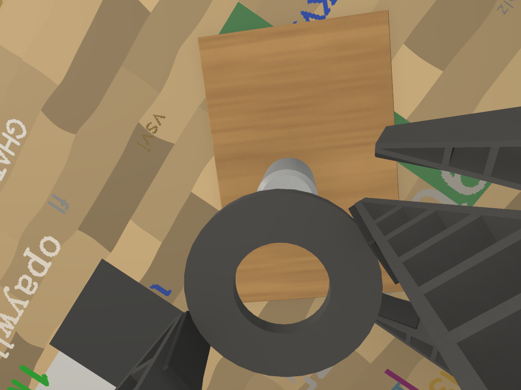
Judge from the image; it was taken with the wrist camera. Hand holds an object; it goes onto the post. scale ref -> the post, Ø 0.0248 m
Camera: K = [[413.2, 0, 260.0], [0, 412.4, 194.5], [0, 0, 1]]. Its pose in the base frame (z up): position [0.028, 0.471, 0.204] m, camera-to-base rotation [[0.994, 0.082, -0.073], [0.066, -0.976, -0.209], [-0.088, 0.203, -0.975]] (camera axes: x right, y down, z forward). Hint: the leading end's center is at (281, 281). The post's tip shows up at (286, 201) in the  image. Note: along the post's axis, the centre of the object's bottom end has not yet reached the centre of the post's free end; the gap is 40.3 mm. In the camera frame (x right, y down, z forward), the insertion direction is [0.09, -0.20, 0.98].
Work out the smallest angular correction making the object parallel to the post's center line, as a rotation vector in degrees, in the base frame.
[0, 0, 0]
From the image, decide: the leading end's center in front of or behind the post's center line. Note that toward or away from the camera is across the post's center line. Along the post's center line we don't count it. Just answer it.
Behind
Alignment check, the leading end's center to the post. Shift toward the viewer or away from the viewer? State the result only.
Toward
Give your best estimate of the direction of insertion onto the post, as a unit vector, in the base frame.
[0.00, 0.00, -1.00]
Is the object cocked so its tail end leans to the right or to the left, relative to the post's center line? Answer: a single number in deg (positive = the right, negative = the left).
0.2
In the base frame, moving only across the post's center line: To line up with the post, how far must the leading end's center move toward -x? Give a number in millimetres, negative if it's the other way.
1
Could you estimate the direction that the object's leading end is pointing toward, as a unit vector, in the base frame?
[0.00, 0.01, -1.00]
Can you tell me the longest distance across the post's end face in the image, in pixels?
53
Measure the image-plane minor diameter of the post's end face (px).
51
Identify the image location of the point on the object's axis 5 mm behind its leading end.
(281, 288)
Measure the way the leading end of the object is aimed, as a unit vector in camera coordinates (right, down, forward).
[0.09, -0.21, 0.97]
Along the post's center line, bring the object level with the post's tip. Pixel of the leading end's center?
(285, 240)
